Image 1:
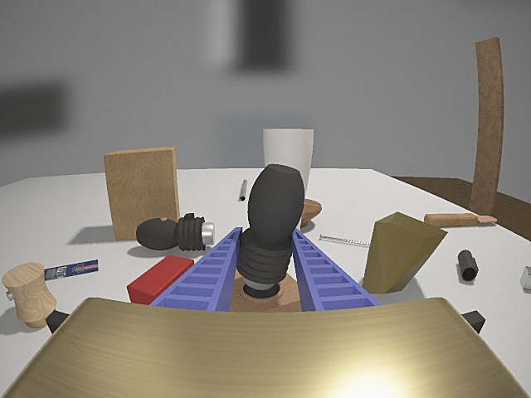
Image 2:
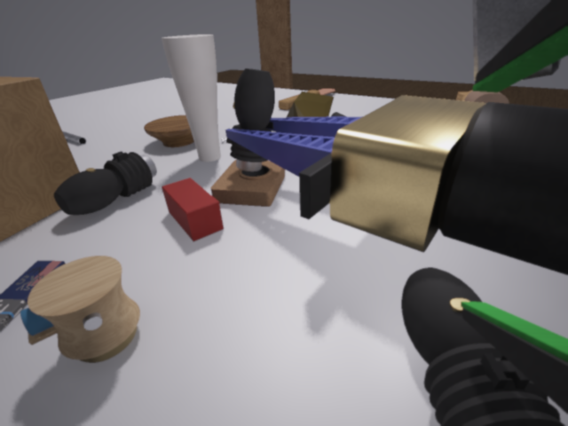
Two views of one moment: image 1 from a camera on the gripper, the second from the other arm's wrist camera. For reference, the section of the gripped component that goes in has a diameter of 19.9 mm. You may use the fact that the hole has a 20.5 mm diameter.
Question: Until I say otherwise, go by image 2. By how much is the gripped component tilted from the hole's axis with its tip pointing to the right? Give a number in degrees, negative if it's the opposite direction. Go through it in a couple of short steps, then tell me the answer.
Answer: Tip at [248, 167]
50 mm back along its center line: [254, 100]
If it were straight, that would be at [241, 101]
The difference has a component of 13.7 px to the right
At about 1.42 px/mm, that's 13.7 / 1.42 = 9.6 mm
Its upper end leans asin(9.6 / 50) = 11° that way, so its tip points to the left
=> -11
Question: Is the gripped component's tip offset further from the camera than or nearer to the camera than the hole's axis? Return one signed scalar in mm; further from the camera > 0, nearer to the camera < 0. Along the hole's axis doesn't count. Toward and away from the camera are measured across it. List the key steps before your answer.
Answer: Image 2: tip at [248, 167], hole at [255, 170]
Image 1: tip at [258, 280], hole at [261, 287]
Let g be the gap along the axis, d the offset away from image 2's camera, and s the offset to the right in image 2
s ≈ -5.1 mm
In image 2 it looks 3.0 mm out along the axis: 0.91 g + 0.41 d = 3.0
In image 1 it looks -1.7 mm across the axis (right is positive): 0.71 d + 0.7 s = -1.7
Solving: g = 2.1 mm, d = 2.6 mm
=> 2.6
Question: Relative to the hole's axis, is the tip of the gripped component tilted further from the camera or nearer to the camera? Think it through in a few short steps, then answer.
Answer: If it were straight, the gripped component would be seen about 67° from end-on
It's seen about 71° from end-on
Its upper end leans 71 - 67 = 4° further from the camera, so its tip points nearer to the camera
=> nearer
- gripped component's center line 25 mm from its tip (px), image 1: [266, 245]
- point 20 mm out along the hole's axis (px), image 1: [261, 258]
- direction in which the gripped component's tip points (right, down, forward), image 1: [-0.19, 0.92, 0.33]
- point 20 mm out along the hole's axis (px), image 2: [253, 145]
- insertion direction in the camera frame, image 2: [0.05, 0.85, 0.53]
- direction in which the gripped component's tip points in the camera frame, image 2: [-0.13, 0.89, 0.44]
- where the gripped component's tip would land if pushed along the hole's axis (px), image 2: [249, 169]
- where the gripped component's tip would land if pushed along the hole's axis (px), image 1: [258, 282]
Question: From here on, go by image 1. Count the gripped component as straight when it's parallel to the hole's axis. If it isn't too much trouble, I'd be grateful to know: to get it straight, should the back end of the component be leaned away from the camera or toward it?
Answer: Away
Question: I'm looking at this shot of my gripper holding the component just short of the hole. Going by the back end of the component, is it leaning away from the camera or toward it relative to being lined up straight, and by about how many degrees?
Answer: Toward the camera, 5°
